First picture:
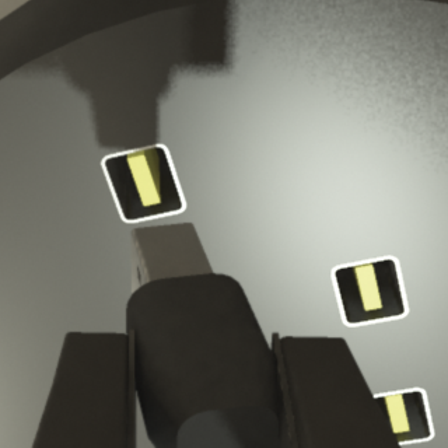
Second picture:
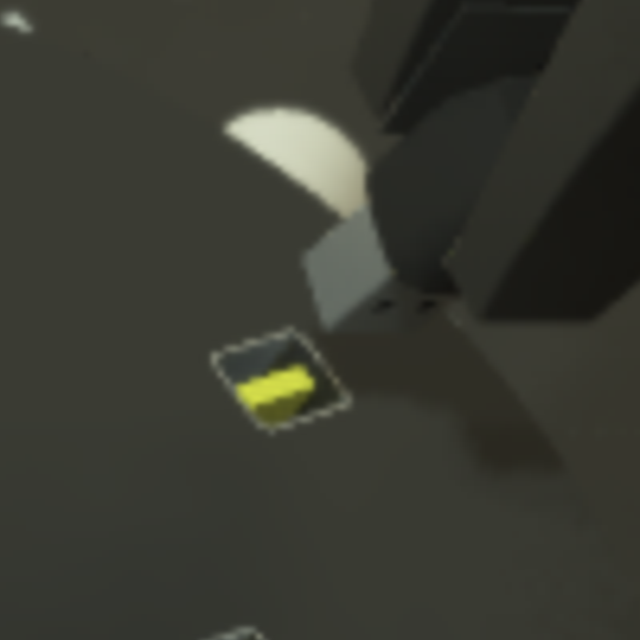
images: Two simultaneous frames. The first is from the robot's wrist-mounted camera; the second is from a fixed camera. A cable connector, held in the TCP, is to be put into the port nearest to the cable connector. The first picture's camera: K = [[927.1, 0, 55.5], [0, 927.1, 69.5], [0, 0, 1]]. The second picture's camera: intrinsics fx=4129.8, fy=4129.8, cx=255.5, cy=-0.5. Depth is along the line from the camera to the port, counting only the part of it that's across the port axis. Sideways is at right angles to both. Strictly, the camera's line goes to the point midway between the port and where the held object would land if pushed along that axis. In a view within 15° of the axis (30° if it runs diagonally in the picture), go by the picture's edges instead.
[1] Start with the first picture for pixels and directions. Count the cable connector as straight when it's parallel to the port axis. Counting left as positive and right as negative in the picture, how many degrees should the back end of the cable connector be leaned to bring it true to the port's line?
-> 11°
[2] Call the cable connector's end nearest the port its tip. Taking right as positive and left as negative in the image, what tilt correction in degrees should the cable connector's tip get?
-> 11°
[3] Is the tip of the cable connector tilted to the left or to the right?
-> The tip is tilted to the left.
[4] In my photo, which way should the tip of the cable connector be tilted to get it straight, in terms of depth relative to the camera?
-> Toward the camera
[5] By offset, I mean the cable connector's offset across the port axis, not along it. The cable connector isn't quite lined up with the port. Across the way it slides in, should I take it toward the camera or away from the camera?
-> toward
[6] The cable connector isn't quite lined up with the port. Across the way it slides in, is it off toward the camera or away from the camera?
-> away
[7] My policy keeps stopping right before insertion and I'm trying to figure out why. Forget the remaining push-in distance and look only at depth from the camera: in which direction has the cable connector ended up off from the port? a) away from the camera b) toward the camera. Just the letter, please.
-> a
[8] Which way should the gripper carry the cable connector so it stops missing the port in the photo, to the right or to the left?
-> It should carry it to the left.
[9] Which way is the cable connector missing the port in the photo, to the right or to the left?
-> It's missing it to the right.
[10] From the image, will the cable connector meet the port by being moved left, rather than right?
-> Yes
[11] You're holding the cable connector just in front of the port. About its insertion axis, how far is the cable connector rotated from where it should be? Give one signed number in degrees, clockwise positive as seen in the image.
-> +16°
